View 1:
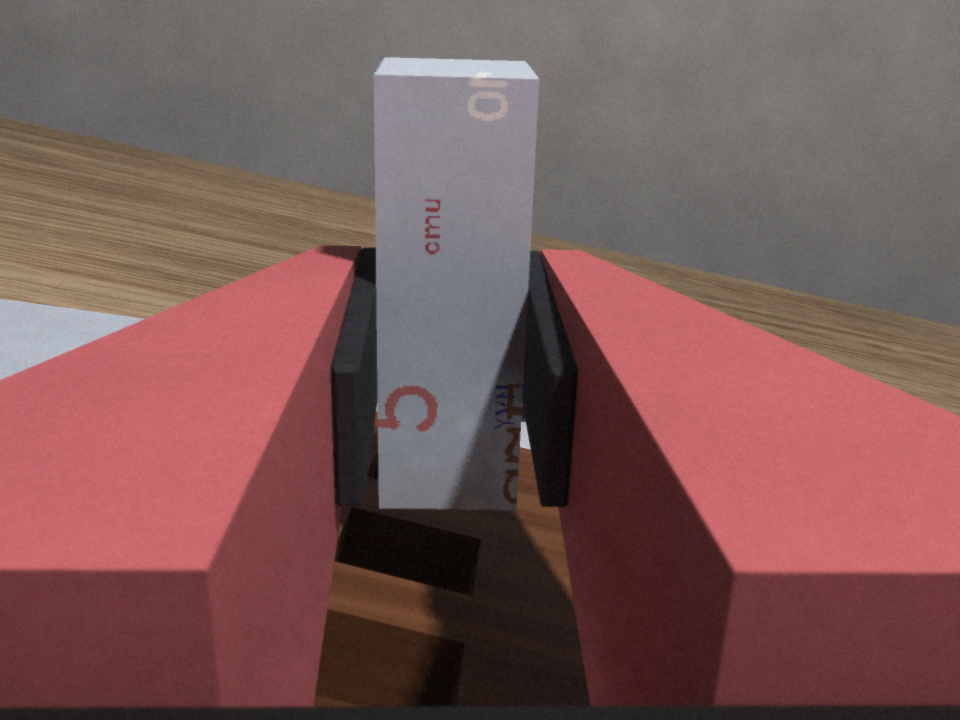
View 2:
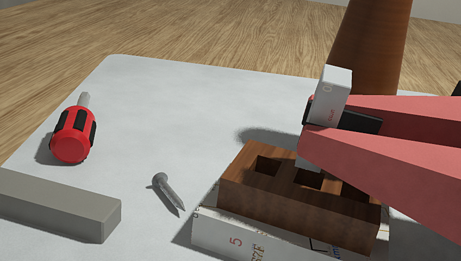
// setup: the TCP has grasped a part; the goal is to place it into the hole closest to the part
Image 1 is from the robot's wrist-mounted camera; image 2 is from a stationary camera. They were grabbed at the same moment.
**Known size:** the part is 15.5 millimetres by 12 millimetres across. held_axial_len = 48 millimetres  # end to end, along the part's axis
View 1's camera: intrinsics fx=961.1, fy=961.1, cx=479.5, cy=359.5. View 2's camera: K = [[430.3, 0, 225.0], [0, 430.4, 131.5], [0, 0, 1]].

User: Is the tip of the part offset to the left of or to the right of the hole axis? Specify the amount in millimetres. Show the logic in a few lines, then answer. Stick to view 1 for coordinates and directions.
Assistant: Tip at (447, 484), hole at (409, 548)
Gap along the axis ≈ 8.0 mm
Pushed straight in, it lands at (433, 542)
Its miss has a component of 21.9 px to the right
Scale that way ≈ 8.33 px/mm
Offset = 21.9 / 8.33 = 2.6 mm
=> right, 2.6 mm
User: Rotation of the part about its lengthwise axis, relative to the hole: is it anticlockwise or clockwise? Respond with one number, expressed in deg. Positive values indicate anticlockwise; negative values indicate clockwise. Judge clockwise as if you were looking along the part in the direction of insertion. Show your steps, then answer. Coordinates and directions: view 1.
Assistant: Across its tip, its midline runs from (385, 484) to (509, 485)
Matched to the hole, that would run from (386, 480) to (509, 489)
So it's rolled about 7° anticlockwise
=> +7
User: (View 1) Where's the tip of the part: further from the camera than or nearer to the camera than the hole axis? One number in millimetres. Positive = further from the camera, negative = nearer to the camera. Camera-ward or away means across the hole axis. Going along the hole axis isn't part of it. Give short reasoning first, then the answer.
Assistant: View 1: tip at (447, 484), hole at (409, 548)
View 2: tip at (308, 159), hole at (309, 178)
Let g be the gap along the axis, d the offset away from view 1's camera, and s the offset to the right in view 1
s ≈ 2.6 mm
In view 1 it looks 8.3 mm out along the axis: 0.86 g + 0.5 d - 0.01 s = 8.3
In view 2 it looks -2.6 mm across the axis (right is positive): -1.0 d + 0.04 s = -2.6
Solving: g = 8.1 mm, d = 2.7 mm
=> +2.7
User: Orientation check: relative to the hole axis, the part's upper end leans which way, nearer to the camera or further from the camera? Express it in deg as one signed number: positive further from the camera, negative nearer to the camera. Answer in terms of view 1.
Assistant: -5
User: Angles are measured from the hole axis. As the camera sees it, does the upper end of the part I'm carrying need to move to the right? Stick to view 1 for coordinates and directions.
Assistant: Yes
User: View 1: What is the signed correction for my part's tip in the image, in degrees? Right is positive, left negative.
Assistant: -11°
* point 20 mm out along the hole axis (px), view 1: (445, 396)
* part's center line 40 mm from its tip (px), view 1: (454, 145)
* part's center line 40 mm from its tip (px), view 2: (332, 91)
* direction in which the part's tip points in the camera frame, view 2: [-0.13, 0.77, 0.62]
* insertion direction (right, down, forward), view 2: [-0.12, 0.89, 0.44]
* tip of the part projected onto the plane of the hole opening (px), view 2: (304, 174)
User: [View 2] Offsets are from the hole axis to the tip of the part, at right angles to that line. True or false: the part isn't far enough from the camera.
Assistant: False
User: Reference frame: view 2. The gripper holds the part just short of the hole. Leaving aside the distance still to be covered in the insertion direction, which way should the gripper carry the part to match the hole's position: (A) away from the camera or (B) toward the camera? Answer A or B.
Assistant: B
